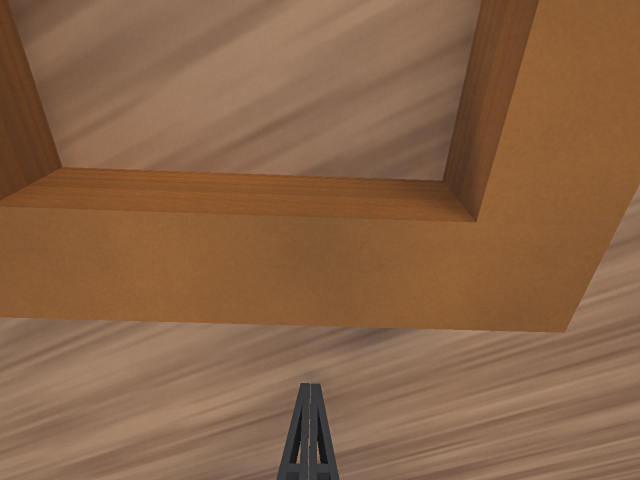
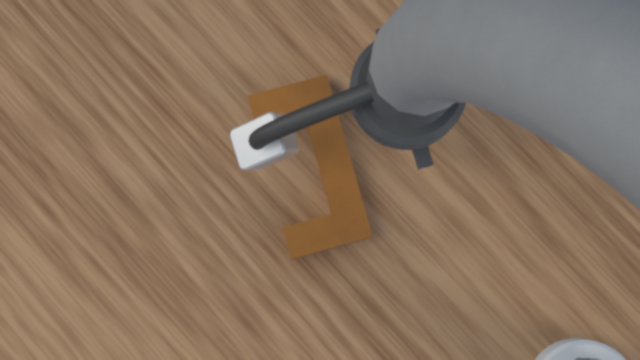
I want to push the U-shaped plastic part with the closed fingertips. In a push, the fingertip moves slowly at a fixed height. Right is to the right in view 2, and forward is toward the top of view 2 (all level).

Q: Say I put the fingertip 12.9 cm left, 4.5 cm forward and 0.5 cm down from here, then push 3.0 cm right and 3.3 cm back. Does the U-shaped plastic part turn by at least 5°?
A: No.
